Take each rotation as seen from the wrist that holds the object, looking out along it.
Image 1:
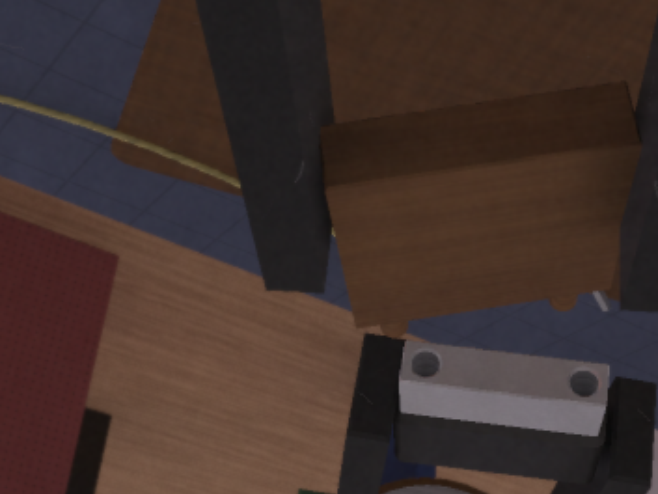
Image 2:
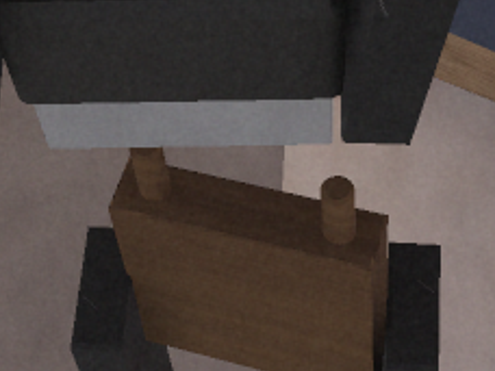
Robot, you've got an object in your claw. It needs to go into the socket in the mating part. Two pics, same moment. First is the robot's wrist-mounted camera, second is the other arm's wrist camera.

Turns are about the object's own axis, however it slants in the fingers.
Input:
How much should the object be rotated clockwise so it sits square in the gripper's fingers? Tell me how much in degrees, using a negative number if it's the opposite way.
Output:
+12
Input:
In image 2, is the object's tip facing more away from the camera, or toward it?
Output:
toward
